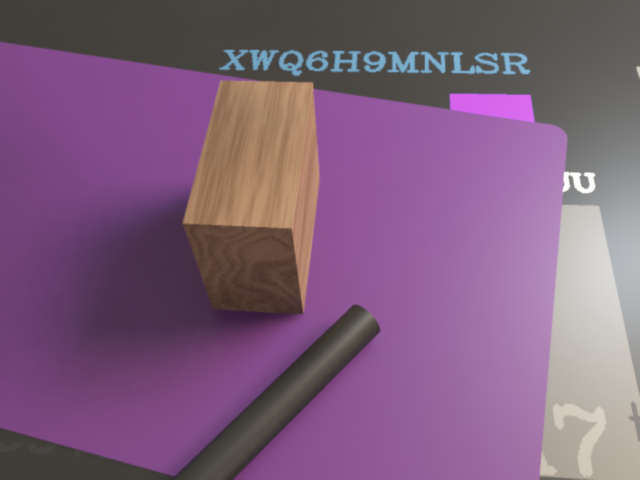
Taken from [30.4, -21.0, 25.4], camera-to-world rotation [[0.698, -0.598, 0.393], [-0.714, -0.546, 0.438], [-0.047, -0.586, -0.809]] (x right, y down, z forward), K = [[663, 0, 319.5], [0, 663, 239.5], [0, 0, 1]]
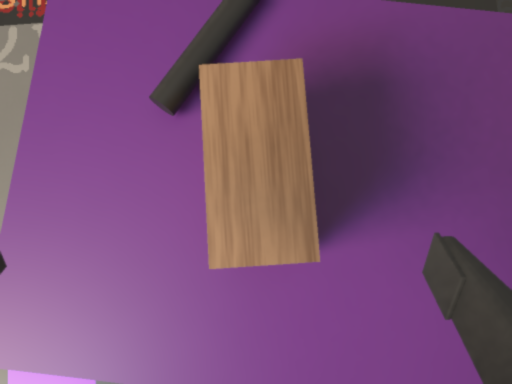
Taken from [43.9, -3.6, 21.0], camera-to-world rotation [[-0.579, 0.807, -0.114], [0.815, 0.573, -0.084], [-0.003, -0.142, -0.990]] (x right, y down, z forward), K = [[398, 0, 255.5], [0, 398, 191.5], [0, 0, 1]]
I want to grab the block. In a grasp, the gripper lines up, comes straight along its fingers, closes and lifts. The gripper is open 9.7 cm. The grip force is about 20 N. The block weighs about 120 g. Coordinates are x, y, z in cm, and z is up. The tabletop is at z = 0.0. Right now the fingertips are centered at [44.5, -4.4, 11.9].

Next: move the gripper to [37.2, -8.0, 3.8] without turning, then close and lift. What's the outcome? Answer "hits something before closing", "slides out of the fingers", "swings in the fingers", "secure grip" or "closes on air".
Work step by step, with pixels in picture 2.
Open fingertips: [155, 69] and [368, 72]
Their height above the table: 3.8 cm
Way in: clear.
The fingers overlap it by 3.7 cm from their tips.
Width at the pads: 3.9 cm
Once gripped, the pads press on it head-on.
Weight: about 120 g
Center of mass: [257, 175]
The pads can hold that.
Answer: secure grip

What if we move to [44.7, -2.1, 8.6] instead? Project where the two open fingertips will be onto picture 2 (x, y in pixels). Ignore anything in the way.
[121, 295] and [441, 300]

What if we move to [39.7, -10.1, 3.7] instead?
[87, 89] and [300, 92]

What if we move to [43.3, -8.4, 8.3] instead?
[0, 143] and [295, 147]

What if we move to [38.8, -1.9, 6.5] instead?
[244, 160] and [504, 163]

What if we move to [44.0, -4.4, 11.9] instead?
[13, 228] and [438, 235]
